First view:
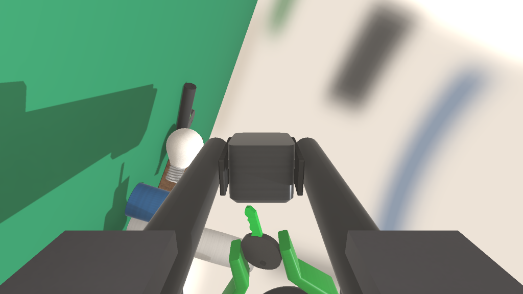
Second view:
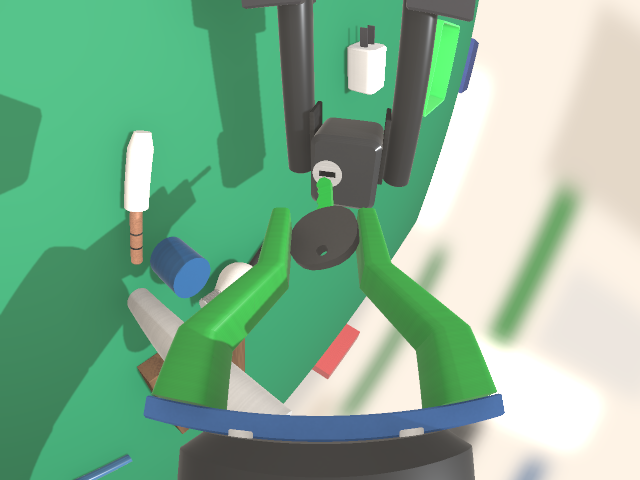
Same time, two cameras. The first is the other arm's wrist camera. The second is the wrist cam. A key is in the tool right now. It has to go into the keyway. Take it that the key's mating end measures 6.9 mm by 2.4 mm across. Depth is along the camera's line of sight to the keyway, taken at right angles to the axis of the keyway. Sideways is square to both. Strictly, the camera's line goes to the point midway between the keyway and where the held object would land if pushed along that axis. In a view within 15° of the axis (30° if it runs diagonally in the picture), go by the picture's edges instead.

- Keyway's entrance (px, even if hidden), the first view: [247, 190]
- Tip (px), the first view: [248, 206]
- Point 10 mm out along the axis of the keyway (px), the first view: [248, 208]
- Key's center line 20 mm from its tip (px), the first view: [257, 237]
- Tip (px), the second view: [323, 179]
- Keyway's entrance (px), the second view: [327, 174]
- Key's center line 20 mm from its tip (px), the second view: [323, 214]
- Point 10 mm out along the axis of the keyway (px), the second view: [322, 185]
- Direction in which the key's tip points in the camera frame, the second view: [0.00, -0.76, 0.65]
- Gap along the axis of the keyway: 8.4 mm
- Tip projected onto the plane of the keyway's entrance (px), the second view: [327, 170]
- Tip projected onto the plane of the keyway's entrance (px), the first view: [247, 191]
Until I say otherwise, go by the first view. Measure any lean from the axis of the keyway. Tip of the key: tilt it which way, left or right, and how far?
14° to the right
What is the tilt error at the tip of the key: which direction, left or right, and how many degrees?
Left, 14°
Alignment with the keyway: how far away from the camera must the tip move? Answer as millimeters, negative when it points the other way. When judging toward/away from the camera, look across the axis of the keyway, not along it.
1.7
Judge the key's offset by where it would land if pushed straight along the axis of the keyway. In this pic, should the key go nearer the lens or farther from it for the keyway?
Farther
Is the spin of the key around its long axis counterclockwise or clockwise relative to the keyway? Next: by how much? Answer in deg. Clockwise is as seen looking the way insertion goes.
22° counterclockwise
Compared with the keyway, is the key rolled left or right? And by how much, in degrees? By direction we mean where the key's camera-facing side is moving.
22° left
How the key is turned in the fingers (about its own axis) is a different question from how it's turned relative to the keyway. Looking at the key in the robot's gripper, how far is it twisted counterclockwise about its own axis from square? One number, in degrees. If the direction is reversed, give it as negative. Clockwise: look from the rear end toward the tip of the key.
22
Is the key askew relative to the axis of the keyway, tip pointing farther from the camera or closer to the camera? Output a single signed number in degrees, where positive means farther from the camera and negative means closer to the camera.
-7
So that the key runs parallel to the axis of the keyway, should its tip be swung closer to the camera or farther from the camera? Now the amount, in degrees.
7° farther
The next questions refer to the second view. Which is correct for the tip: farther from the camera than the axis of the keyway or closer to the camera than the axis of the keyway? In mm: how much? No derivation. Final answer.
1.6 mm closer
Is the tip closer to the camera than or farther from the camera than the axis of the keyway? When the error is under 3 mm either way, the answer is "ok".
ok
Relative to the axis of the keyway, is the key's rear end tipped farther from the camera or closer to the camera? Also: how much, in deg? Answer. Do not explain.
3° farther
